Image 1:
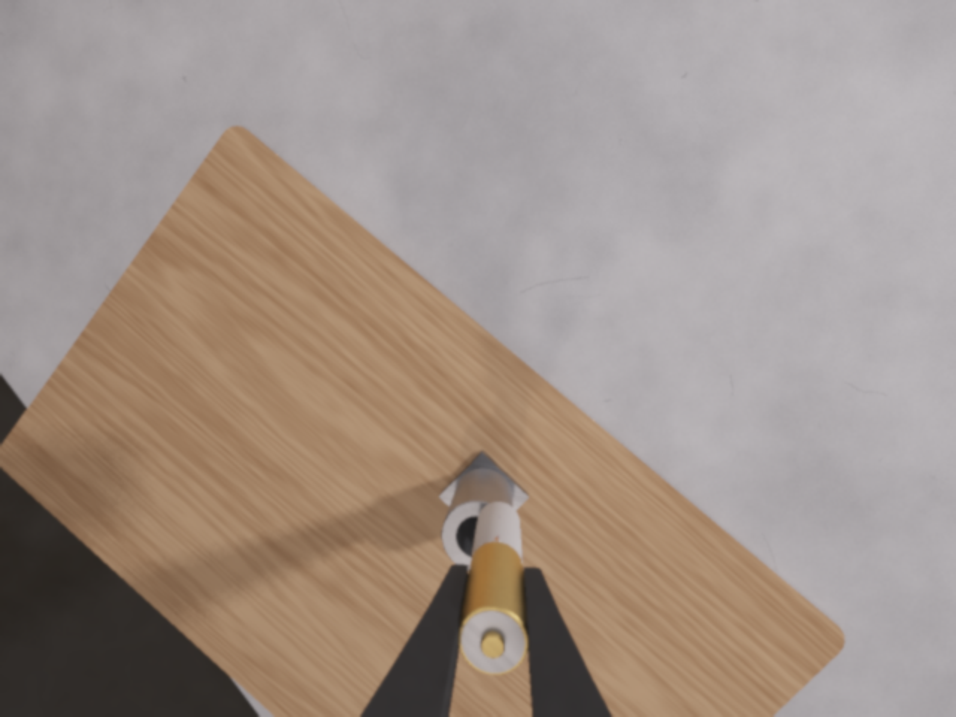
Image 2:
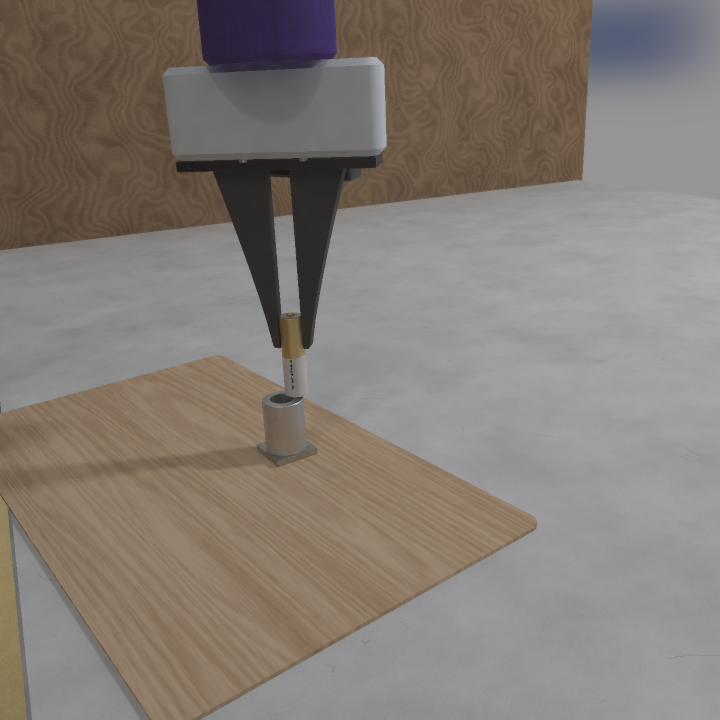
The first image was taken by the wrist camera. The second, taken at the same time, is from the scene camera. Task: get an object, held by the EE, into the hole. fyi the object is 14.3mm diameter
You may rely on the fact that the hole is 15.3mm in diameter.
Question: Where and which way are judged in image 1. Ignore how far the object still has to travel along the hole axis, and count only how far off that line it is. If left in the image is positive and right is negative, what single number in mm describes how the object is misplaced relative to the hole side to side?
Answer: -6.7 mm
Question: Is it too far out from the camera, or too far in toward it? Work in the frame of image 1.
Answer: Too far in toward the camera, 7.0 mm.
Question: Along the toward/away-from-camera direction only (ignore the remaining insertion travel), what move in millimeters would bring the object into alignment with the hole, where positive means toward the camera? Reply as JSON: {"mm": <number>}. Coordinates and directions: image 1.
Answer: {"mm": -7.0}
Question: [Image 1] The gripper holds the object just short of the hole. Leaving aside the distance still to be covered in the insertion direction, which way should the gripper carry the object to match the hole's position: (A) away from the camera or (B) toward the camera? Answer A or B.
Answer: A
